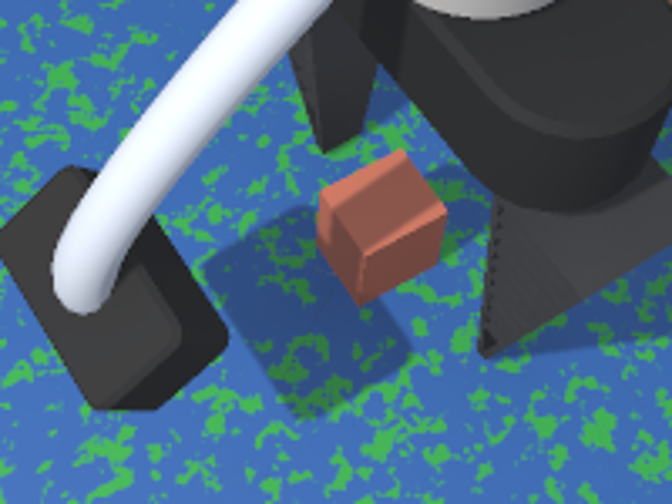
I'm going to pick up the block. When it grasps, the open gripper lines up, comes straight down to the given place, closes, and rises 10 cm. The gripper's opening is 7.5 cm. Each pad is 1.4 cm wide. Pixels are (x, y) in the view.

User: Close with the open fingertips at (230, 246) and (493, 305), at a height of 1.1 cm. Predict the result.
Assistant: It slips out as the fingers close.
